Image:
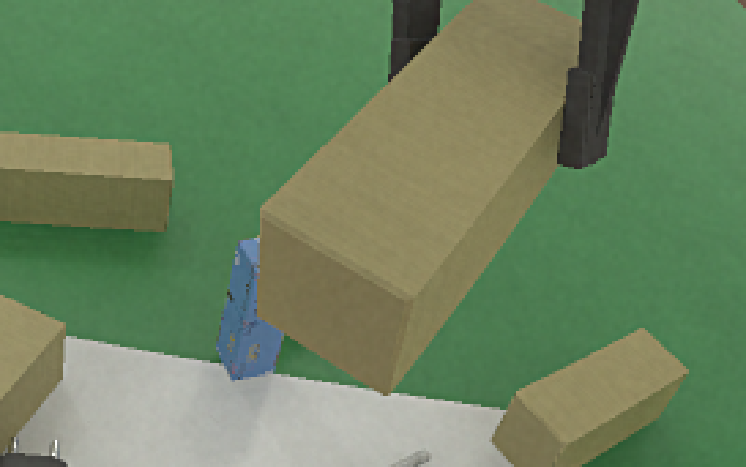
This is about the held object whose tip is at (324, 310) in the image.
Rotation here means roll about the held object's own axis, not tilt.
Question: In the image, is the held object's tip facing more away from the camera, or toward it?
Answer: Toward
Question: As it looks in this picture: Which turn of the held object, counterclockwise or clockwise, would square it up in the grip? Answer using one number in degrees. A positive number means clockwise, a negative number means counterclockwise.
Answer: -18
